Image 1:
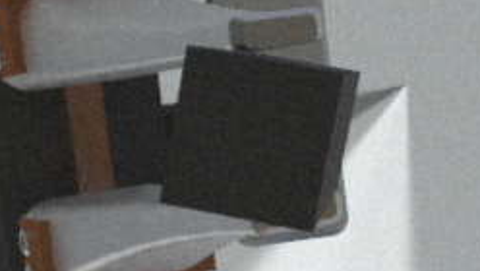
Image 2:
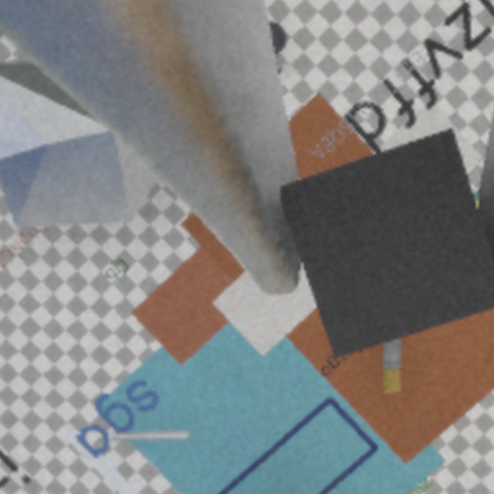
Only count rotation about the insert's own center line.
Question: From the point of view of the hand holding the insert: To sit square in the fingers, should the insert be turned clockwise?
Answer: yes
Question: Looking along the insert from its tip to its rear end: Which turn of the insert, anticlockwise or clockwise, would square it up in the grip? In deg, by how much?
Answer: anticlockwise, 18 degrees
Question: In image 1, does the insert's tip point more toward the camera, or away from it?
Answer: toward
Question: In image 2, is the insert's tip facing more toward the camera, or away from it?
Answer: away
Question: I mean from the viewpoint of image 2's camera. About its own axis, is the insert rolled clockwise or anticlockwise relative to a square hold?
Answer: anticlockwise
